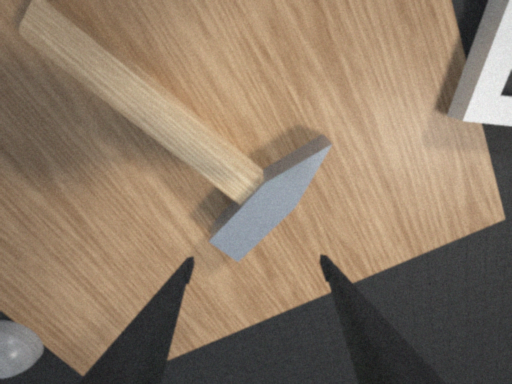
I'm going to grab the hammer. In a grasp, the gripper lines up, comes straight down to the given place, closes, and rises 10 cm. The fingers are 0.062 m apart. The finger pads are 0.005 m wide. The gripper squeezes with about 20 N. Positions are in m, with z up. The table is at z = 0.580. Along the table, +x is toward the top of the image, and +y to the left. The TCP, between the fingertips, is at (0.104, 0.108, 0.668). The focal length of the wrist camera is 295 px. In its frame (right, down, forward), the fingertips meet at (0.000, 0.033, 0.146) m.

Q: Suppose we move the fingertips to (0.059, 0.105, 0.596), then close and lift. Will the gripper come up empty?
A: Yes.

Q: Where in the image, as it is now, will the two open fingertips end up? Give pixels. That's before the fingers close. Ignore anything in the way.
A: (220, 249) and (299, 248)

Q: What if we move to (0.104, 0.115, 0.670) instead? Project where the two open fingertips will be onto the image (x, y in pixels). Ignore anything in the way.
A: (180, 262) and (307, 260)

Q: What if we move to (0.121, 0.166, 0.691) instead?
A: (35, 261) and (191, 258)

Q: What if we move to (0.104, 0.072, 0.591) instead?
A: (264, 194) and (348, 193)

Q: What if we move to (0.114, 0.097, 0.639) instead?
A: (222, 214) and (331, 212)
